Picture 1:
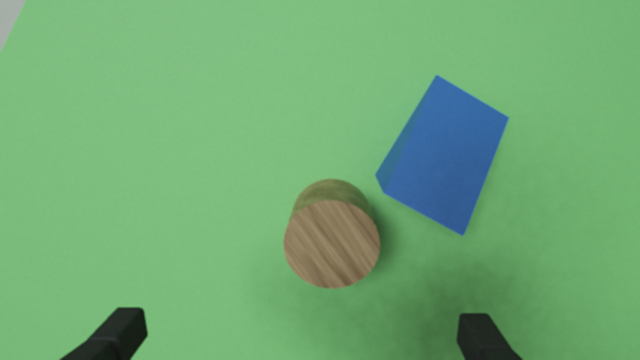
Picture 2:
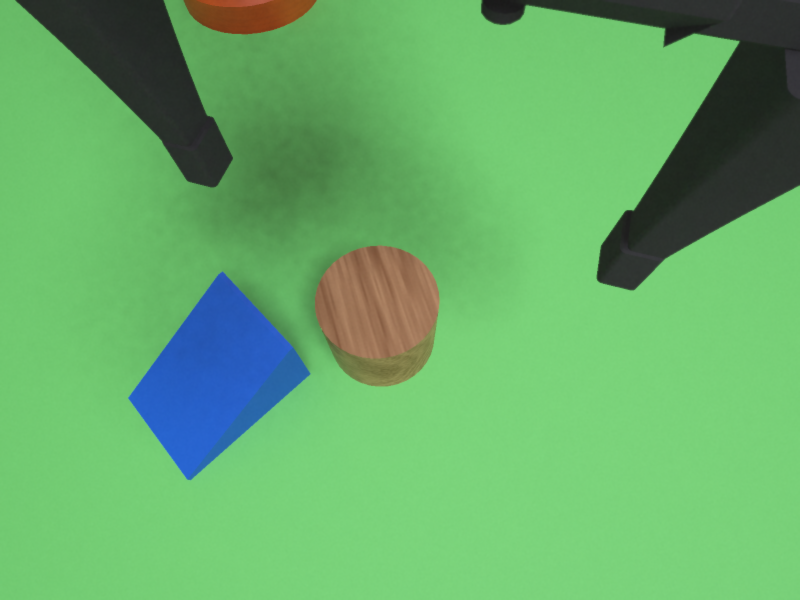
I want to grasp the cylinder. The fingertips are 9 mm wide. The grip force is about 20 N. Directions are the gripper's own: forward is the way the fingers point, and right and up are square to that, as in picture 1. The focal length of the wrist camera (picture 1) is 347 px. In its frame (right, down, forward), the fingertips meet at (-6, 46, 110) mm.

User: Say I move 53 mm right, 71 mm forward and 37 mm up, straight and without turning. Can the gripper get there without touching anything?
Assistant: Yes.

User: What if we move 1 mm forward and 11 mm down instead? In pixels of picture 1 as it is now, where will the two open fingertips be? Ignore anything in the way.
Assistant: (152, 349) and (452, 356)
